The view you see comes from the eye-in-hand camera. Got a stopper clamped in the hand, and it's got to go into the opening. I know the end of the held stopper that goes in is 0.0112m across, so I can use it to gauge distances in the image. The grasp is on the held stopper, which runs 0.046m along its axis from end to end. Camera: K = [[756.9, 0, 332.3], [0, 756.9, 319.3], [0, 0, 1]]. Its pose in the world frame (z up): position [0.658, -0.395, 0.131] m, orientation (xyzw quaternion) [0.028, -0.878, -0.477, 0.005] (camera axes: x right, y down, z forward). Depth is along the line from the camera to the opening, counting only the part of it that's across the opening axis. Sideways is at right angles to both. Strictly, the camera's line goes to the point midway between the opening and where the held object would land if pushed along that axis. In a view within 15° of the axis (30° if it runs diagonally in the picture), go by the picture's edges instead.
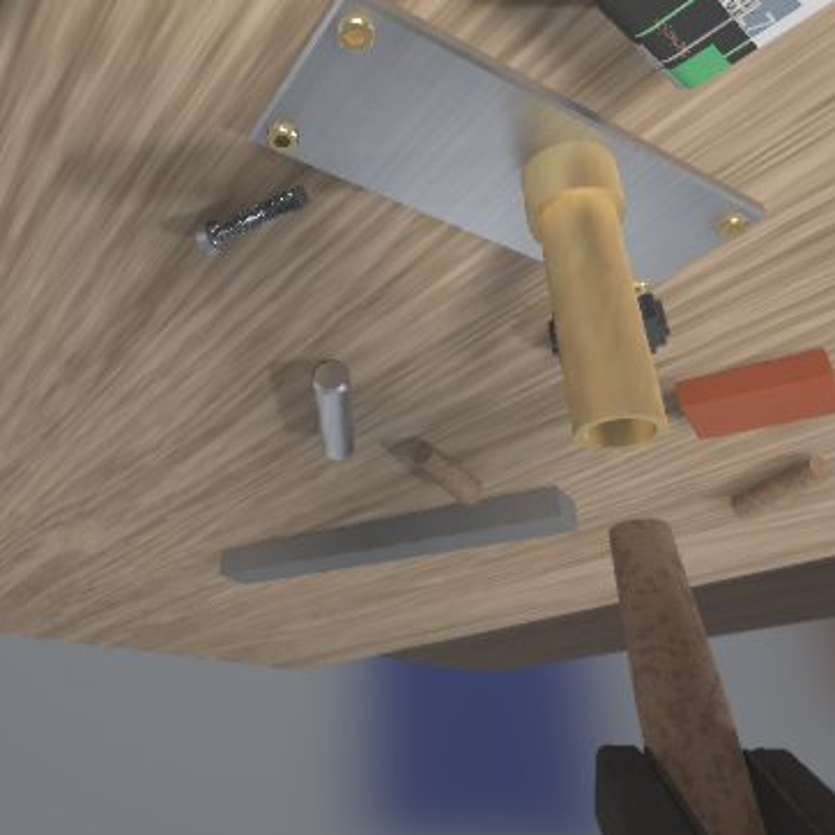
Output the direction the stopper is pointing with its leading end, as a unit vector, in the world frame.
[0.00, 0.09, -1.00]
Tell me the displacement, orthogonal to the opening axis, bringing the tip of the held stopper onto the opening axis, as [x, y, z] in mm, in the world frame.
[-2.1, 4.0, 0.0]
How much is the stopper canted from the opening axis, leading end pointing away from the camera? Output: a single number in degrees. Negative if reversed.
5
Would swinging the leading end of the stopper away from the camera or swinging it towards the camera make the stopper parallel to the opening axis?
Towards
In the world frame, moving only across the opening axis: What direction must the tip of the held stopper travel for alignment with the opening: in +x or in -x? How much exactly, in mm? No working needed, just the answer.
-x, 2.1 mm
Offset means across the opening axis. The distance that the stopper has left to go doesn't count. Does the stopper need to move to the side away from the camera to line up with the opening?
Yes
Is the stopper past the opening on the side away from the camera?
No
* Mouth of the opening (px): [620, 433]
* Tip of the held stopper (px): [639, 530]
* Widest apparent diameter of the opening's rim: 73 px
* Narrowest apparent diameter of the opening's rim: 28 px
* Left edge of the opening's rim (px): [584, 438]
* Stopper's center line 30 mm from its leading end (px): [694, 758]
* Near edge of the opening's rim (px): [617, 419]
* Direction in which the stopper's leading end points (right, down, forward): [0.02, -0.79, 0.62]
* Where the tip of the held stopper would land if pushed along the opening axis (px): [617, 422]
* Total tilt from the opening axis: 5 degrees
